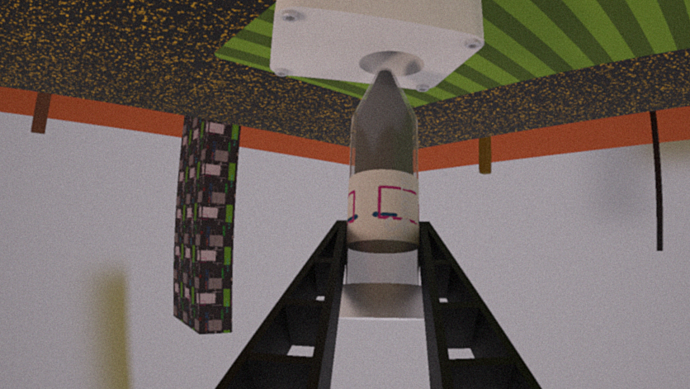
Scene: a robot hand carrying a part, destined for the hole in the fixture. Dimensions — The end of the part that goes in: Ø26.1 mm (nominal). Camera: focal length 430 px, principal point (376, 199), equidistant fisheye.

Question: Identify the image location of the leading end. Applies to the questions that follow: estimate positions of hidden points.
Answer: (385, 72)

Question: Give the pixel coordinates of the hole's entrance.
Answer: (391, 64)

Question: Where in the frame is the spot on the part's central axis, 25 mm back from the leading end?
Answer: (384, 124)

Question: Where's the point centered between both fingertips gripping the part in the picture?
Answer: (383, 233)

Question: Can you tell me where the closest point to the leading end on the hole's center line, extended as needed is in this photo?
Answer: (391, 72)

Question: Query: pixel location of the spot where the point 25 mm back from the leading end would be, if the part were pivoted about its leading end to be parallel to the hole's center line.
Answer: (383, 128)

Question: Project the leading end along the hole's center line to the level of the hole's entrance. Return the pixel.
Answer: (385, 64)

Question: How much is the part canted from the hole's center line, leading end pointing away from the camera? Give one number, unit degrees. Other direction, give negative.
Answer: 11.9

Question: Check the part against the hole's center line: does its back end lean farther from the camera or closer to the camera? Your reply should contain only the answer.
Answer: closer

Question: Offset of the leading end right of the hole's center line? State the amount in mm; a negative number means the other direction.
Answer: -2.7

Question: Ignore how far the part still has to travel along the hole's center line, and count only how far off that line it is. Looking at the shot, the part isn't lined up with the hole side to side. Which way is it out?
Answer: Left
